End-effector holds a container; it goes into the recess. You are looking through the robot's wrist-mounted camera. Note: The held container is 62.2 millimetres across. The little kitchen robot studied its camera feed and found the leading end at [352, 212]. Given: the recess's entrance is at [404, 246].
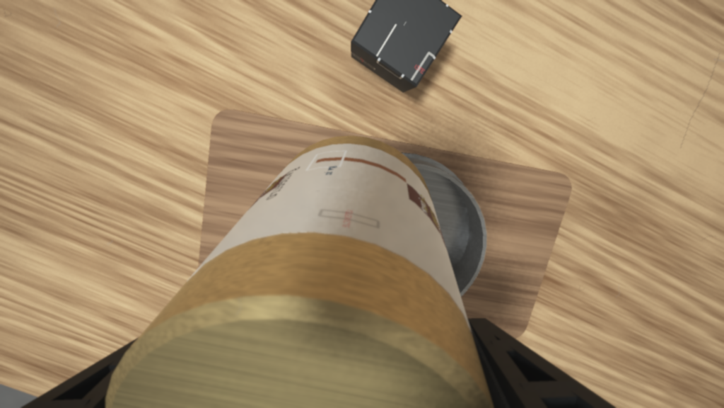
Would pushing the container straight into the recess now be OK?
No. Swing the container's back end 7.2° to the right and 7.5° toward the viewer, pivoting on its leading end. Shift the container 17.8 mm to the right and 21.9 mm away from the viewer. Then slide it straight in.
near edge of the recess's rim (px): [387, 170]
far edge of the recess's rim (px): [420, 314]
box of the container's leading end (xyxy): [280, 140, 425, 274]
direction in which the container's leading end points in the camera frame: [0.06, -0.39, 0.92]
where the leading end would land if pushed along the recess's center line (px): [352, 207]
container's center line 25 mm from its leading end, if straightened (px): [352, 231]
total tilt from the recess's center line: 10.4°
